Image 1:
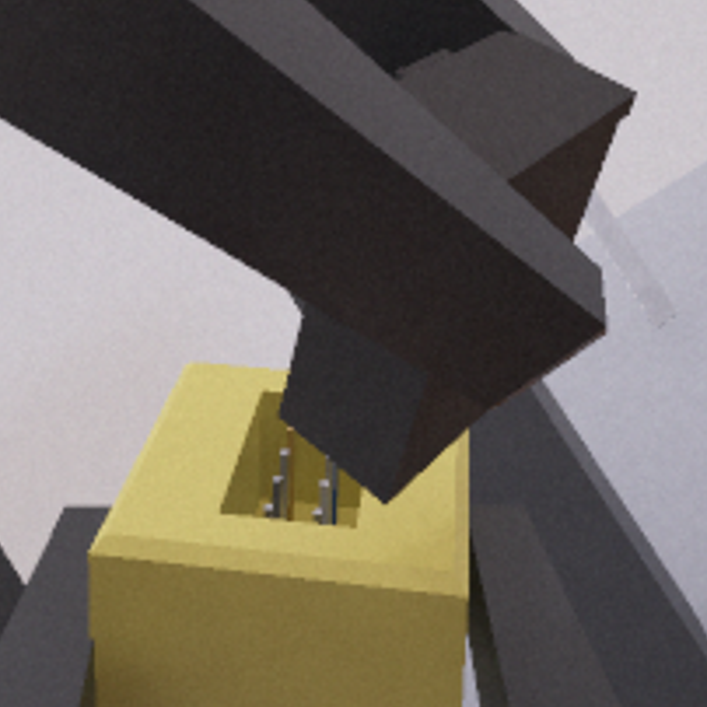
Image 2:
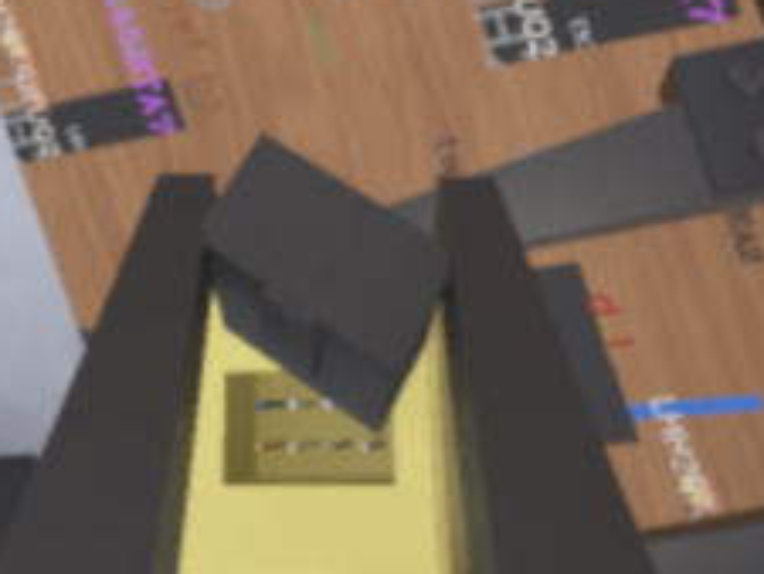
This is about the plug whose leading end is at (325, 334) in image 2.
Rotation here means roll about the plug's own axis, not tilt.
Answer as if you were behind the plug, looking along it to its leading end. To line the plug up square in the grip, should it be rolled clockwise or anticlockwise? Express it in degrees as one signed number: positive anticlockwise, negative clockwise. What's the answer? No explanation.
31
